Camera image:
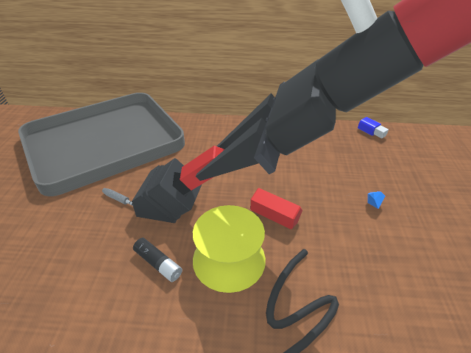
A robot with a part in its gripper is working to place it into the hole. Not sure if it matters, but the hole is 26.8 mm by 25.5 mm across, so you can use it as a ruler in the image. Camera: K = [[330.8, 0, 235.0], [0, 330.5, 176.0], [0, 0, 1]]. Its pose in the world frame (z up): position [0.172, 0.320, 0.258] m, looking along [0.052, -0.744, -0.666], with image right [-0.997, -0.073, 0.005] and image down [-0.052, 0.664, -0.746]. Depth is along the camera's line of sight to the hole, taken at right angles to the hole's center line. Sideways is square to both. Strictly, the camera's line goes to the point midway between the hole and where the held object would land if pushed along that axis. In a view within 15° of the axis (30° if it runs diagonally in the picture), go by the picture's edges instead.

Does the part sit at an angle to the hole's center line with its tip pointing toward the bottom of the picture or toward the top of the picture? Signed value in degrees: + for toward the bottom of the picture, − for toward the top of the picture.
0.0

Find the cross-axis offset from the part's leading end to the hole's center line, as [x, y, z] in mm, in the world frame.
[0.0, 1.4, -0.2]

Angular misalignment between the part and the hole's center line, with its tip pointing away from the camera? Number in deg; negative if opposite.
0.0

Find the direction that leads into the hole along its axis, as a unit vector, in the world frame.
[0.72, -0.10, -0.68]

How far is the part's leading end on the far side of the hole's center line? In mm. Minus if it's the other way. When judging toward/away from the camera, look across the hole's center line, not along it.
1

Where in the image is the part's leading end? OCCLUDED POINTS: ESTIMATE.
[188, 178]

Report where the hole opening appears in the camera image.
[182, 183]

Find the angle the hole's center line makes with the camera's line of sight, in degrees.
47.2

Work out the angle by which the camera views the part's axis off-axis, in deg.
48.4

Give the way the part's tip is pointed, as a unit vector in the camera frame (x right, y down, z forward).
[-0.72, 0.41, 0.57]

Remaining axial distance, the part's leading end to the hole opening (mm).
9 mm

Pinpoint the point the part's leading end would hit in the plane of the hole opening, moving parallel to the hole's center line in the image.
[182, 182]

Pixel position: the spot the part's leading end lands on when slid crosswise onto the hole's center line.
[188, 179]
